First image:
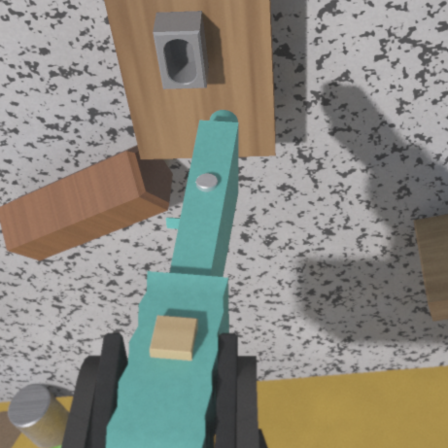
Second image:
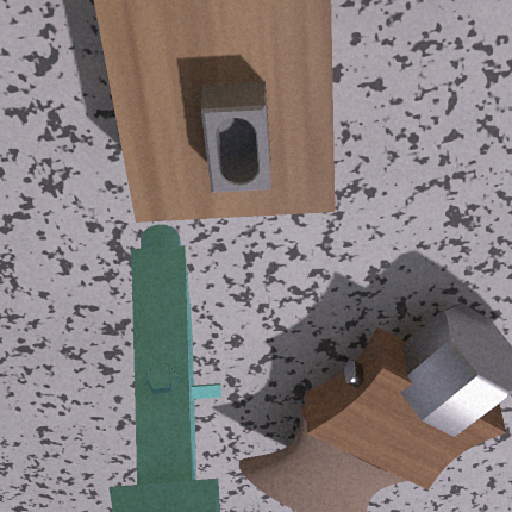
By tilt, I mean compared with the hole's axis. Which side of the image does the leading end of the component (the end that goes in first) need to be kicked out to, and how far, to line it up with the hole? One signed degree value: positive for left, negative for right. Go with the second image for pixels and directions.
-5°
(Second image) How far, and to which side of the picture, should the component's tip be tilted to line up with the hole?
5° to the right
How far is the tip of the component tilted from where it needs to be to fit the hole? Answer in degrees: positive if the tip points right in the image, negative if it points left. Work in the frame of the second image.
-5°
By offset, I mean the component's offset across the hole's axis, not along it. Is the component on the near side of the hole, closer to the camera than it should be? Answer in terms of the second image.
No
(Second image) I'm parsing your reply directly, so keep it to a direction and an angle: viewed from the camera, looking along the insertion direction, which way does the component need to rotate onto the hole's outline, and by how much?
counterclockwise 3°
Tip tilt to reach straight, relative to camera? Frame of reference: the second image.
5° away from the camera.
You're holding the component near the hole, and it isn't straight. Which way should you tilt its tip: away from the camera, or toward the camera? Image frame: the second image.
away
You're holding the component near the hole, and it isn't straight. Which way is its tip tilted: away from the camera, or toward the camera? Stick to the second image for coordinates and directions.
toward
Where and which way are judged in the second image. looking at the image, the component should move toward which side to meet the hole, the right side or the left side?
the right side
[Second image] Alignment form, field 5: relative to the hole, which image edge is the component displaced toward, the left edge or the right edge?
Left edge
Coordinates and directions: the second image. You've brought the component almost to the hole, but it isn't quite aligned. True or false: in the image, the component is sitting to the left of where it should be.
True
